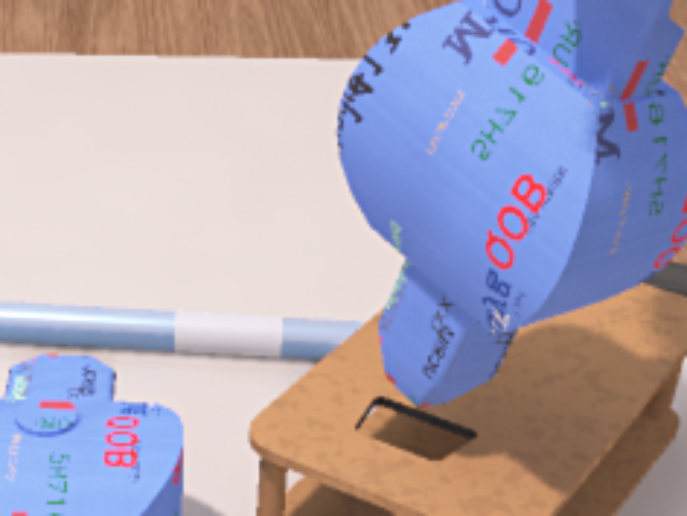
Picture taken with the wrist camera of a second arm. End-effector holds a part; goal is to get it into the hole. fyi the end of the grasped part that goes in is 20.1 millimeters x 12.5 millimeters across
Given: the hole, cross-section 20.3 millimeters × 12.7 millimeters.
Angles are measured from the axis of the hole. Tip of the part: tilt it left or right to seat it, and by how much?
Right by 14°

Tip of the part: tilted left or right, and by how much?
Left by 14°

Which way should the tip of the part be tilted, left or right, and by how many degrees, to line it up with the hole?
Right, 14 degrees

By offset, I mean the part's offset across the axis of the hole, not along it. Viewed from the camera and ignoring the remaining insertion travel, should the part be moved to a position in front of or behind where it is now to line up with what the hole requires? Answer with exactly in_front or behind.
behind

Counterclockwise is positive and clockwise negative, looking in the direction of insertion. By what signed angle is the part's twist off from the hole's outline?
-17°

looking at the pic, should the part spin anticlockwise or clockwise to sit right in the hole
anticlockwise

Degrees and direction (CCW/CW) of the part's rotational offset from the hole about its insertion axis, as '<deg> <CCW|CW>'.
17 CW

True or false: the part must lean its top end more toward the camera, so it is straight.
False

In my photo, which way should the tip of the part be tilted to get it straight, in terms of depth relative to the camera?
Toward the camera
